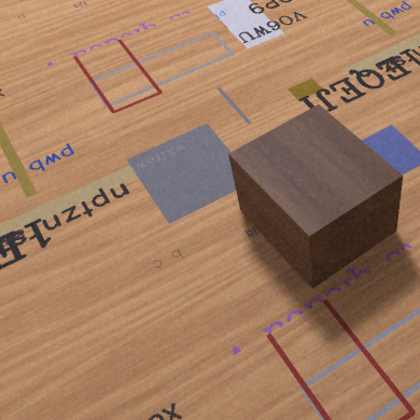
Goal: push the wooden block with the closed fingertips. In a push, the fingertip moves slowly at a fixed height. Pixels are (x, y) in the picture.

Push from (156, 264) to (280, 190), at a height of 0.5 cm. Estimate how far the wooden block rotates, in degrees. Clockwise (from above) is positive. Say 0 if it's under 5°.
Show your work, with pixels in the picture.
In the picture, it goes mostly right.
The center of mass is at (315, 193). Projected to the push's height, it's at (316, 211).
The push's line passes above the center of mass.
Pushing right, above the center of mass, turns it clockwise.
Answer: 40
